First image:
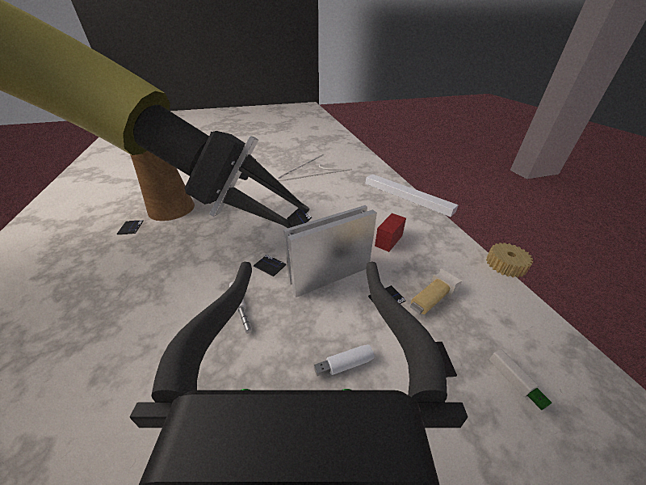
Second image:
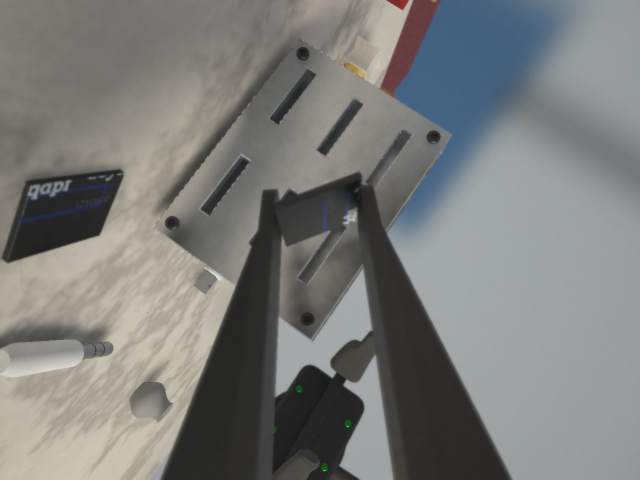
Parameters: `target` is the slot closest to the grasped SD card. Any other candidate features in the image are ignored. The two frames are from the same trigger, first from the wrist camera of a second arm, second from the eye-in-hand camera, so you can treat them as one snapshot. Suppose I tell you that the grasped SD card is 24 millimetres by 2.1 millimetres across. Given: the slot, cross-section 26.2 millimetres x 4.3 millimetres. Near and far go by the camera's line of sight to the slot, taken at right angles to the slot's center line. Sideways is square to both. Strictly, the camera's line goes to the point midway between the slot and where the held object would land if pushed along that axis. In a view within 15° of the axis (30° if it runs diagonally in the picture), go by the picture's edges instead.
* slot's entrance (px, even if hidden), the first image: (310, 233)
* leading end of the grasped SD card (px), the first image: (303, 224)
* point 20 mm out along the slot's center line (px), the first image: (302, 223)
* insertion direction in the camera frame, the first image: [0.48, 0.55, -0.69]
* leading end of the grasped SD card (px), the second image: (319, 231)
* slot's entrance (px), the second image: (322, 252)
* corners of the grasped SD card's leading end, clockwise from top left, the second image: (284, 241), (352, 215), (355, 220), (286, 247)
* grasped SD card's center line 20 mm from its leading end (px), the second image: (318, 208)
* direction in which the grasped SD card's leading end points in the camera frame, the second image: [0.02, 0.30, 0.95]
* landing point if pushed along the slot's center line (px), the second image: (320, 242)
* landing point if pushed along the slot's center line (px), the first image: (312, 235)
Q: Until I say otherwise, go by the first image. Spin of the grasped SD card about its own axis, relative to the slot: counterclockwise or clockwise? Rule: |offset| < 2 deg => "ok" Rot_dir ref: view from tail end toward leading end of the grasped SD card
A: clockwise
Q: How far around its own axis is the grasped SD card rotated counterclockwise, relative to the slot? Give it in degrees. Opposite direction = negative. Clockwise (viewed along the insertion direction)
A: -33
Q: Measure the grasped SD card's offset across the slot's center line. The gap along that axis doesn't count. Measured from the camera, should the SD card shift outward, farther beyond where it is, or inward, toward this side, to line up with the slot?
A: Inward
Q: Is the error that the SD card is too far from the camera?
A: Yes
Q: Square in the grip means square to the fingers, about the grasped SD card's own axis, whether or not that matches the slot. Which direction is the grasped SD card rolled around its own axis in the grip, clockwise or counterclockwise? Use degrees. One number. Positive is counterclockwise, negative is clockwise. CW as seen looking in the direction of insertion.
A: 19
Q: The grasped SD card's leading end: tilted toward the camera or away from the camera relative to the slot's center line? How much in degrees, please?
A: 7 deg toward
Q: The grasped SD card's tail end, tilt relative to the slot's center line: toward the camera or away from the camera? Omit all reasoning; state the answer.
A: away
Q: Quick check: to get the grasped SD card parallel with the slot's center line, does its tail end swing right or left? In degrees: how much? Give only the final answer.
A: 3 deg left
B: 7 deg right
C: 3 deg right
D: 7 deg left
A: A
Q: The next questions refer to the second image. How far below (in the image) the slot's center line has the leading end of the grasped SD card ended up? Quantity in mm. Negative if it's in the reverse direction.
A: -4
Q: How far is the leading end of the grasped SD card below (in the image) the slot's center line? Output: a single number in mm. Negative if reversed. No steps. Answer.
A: -4
